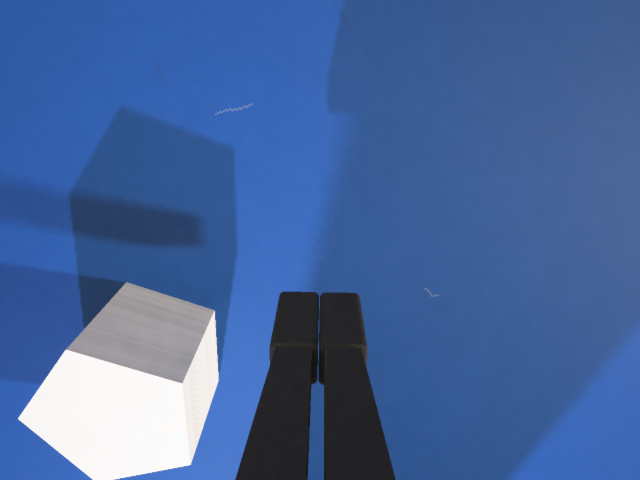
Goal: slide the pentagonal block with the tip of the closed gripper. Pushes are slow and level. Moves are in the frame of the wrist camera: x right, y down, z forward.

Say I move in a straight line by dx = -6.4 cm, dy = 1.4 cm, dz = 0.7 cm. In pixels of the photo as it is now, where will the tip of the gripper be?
(86, 357)

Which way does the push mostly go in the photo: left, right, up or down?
left

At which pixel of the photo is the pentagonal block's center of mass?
(137, 378)

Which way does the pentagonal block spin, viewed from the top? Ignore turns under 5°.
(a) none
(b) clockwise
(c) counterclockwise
c
